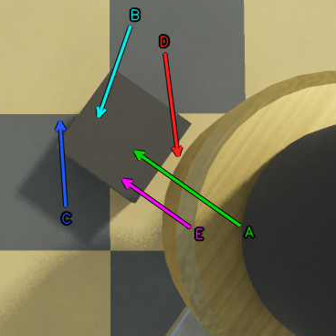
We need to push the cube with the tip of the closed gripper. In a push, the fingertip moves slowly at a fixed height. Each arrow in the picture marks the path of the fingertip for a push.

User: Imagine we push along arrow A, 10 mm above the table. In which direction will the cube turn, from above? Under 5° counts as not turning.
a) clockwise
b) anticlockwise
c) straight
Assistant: c
